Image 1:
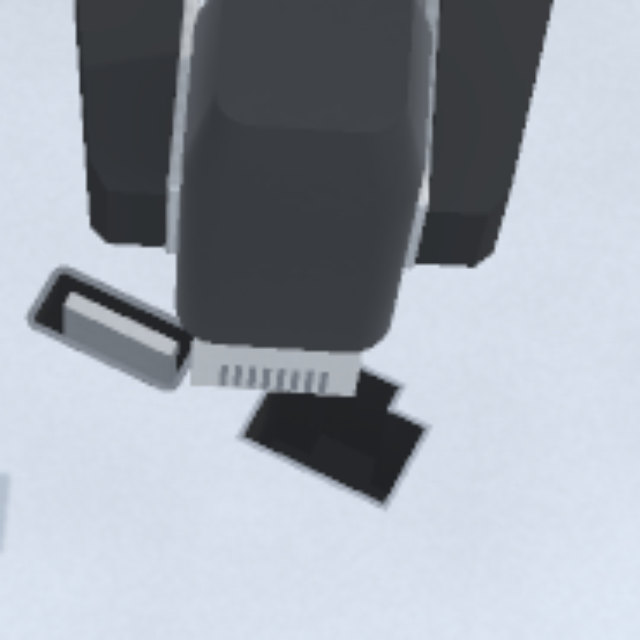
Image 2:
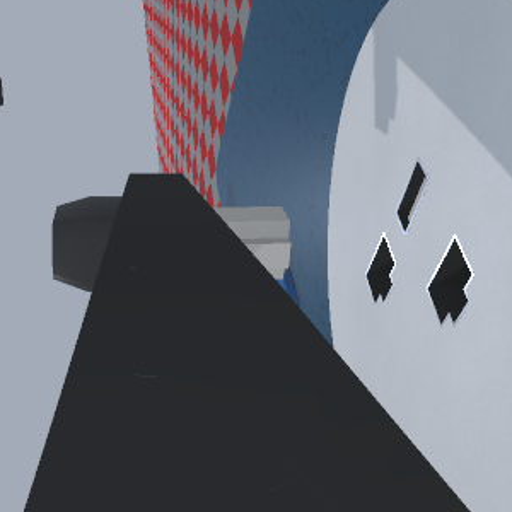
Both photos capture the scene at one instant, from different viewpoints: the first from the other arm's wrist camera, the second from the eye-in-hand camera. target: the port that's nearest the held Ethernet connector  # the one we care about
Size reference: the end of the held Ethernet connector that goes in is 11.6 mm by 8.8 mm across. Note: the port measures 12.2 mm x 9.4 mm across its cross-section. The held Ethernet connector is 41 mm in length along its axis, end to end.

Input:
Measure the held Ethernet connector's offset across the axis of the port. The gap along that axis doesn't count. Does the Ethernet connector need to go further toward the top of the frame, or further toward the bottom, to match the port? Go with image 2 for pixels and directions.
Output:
Further toward the bottom

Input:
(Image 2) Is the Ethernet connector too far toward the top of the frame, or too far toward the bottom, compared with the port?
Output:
Too far toward the top
